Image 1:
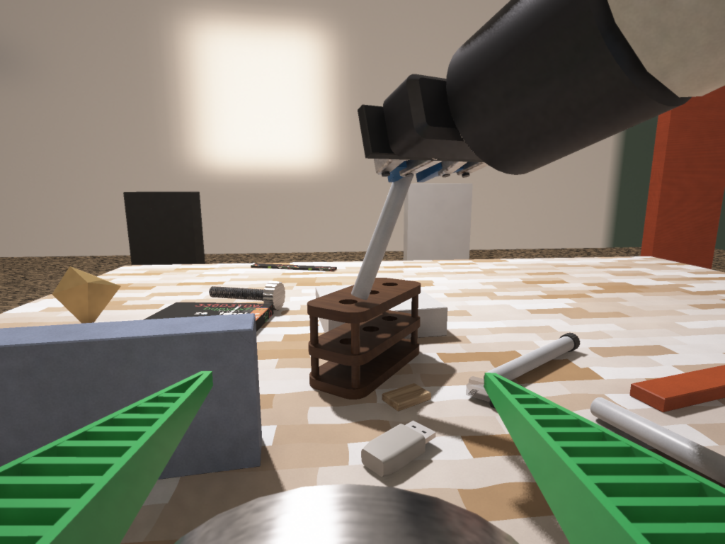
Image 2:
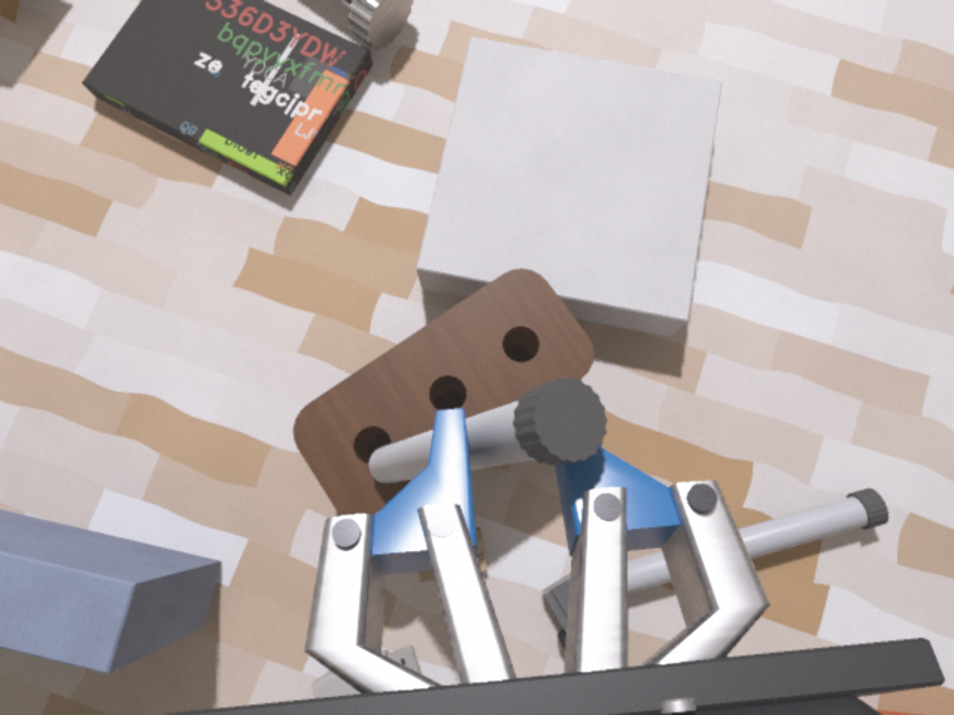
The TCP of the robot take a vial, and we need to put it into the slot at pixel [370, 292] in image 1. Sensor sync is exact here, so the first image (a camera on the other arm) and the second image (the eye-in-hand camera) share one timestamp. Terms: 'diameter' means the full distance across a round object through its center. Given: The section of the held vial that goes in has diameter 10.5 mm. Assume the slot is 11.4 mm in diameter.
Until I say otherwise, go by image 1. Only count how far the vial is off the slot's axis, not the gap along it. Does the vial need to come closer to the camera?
No.
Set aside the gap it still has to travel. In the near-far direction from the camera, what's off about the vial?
It's too near the camera.
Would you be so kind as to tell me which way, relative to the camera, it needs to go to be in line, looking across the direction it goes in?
Away from the camera
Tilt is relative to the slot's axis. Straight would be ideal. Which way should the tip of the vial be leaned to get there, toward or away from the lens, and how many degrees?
Away from the lens, 12°
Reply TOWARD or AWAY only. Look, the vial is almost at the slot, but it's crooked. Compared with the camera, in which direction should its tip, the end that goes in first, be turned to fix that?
AWAY
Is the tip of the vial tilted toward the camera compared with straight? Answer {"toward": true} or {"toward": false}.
{"toward": true}
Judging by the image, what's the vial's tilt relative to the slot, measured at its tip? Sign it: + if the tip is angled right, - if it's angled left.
-21°
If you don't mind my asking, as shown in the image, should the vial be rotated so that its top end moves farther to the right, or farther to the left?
Its top end should move 21° farther to the left.
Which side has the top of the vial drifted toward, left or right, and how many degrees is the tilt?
Right, 21°
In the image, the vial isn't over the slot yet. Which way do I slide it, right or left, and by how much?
Right, 7.5 mm
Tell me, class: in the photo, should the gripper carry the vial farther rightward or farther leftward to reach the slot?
It should carry it farther rightward.
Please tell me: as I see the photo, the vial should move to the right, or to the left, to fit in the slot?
To the right
